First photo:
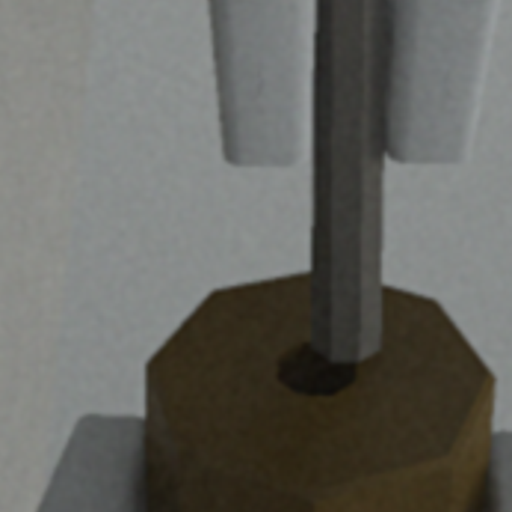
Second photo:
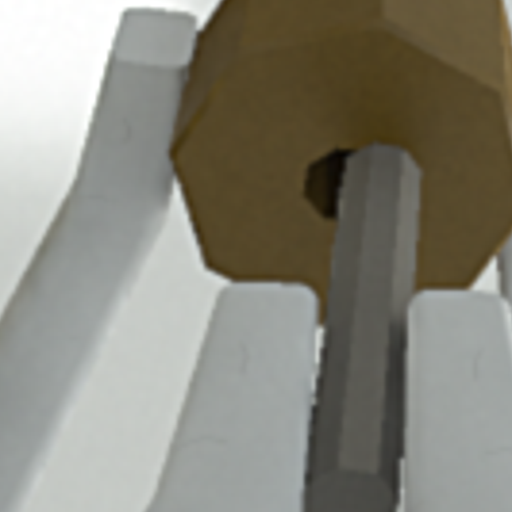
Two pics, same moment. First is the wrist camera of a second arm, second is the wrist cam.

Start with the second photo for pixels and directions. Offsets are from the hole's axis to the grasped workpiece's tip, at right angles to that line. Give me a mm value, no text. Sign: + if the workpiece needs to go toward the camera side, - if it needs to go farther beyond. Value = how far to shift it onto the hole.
-2.2

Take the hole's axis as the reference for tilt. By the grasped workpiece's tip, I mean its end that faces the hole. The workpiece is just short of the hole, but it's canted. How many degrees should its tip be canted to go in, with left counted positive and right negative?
+2°

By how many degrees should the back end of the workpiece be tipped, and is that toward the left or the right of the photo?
2°, toward the right.

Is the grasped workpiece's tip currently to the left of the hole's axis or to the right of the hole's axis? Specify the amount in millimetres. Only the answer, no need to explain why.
3.0 mm right

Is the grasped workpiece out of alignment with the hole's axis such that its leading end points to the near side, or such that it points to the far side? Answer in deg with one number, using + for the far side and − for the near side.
0
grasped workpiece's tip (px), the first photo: (346, 339)
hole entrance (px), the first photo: (316, 368)
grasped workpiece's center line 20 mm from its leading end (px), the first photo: (348, 150)
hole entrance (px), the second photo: (346, 186)
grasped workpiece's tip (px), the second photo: (381, 177)
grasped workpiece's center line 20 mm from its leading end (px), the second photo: (365, 337)
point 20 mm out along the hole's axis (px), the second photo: (335, 347)
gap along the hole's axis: 1.5 mm
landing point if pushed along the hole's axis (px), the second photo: (381, 166)
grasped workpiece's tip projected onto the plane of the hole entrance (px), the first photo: (345, 352)

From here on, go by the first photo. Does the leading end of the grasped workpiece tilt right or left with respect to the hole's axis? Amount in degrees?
2° right
